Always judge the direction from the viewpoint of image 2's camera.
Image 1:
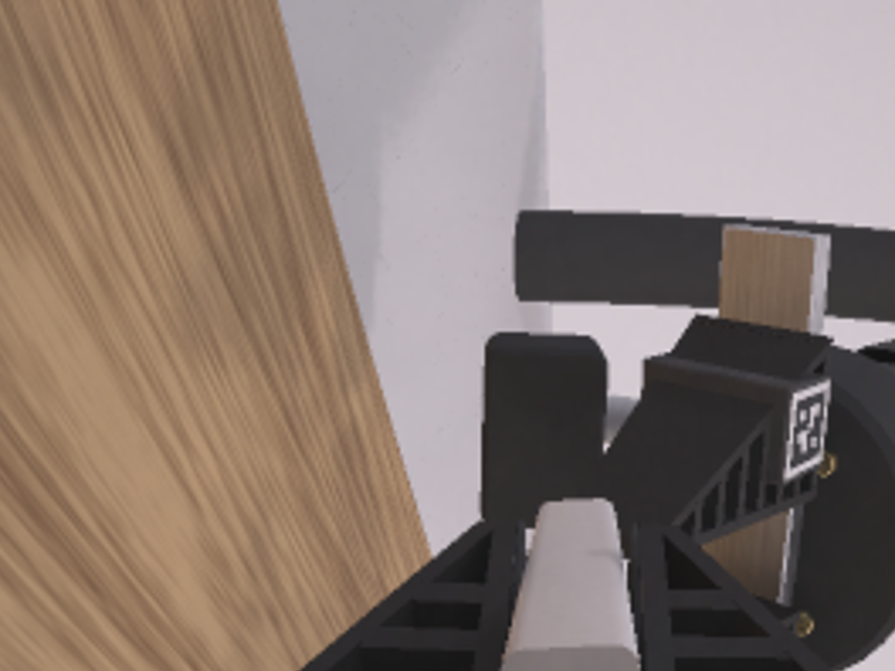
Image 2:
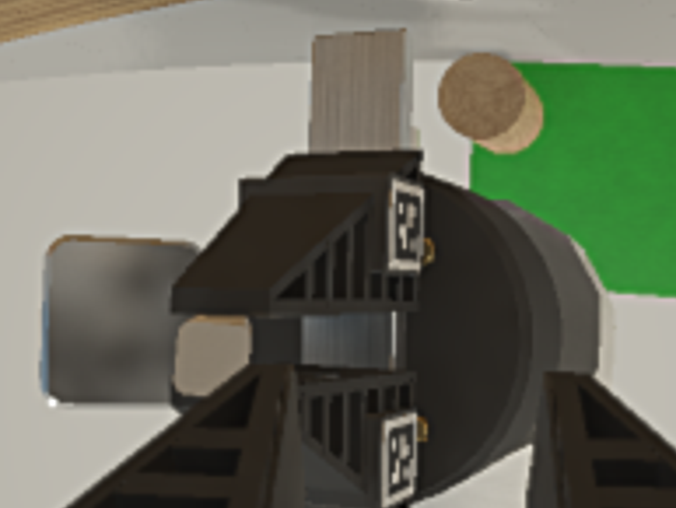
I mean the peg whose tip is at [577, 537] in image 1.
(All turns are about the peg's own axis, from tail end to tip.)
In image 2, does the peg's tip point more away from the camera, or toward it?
toward

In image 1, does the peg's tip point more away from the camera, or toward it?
away
